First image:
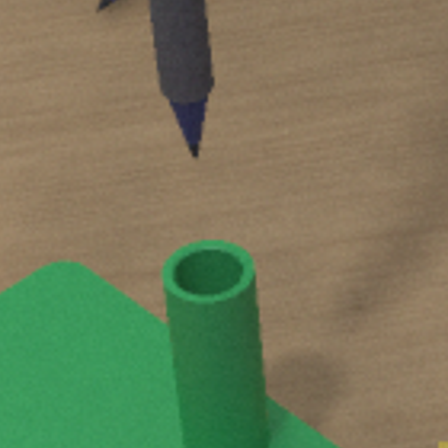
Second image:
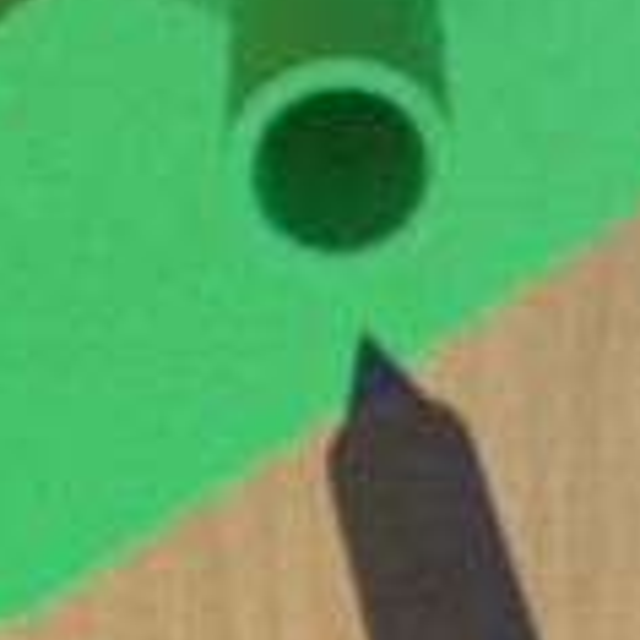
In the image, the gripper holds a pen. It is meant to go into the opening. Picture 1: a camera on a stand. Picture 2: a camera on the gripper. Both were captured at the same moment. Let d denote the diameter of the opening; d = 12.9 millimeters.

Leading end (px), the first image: x=195, y=156
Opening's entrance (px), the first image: x=208, y=270
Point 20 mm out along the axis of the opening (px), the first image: x=199, y=187
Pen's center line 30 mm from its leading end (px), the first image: x=180, y=30
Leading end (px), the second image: x=365, y=337
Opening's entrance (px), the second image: x=339, y=172
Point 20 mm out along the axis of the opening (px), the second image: x=342, y=284
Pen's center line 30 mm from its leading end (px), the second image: x=428, y=558
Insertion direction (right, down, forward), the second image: [0.11, -0.53, 0.84]
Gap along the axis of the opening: 28 mm
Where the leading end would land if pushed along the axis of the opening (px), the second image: x=358, y=174
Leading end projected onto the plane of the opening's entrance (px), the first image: x=208, y=275
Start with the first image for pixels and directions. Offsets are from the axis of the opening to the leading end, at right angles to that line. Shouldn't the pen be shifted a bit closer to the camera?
No
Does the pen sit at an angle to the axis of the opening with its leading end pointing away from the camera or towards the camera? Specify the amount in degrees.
Away, 6°
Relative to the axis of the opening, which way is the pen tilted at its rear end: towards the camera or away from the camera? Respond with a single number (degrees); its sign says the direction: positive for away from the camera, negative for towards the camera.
-6
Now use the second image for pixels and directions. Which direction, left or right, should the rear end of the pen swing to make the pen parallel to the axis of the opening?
Left
